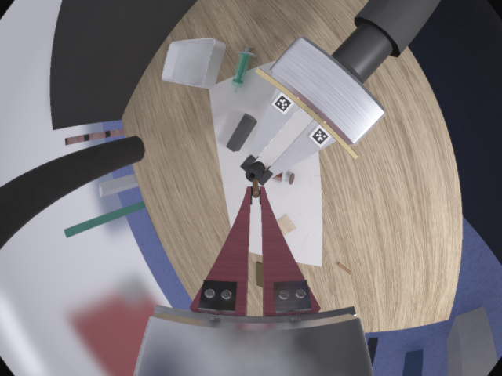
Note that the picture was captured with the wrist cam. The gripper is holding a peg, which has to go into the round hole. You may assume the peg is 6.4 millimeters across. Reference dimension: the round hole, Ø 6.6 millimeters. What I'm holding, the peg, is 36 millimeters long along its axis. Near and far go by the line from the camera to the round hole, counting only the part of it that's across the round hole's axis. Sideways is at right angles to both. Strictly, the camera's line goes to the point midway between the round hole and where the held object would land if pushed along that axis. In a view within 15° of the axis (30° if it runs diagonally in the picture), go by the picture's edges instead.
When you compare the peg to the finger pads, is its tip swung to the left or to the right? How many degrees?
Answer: Left, 1°

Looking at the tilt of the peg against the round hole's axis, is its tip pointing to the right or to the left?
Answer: Left

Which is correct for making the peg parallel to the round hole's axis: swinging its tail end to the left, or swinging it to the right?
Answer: Left

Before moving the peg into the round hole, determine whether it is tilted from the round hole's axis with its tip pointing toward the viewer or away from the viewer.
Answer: Away

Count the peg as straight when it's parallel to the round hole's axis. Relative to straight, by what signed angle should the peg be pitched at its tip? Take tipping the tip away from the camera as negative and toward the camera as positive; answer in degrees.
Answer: +20°
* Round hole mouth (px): (252, 175)
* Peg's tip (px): (255, 182)
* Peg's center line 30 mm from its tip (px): (255, 192)
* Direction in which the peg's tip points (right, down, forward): [0.01, -0.34, 0.94]
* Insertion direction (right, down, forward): [0.36, -0.48, 0.80]
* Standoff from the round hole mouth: 5.3 mm
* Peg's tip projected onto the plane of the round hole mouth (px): (256, 180)
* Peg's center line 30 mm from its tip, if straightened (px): (244, 196)
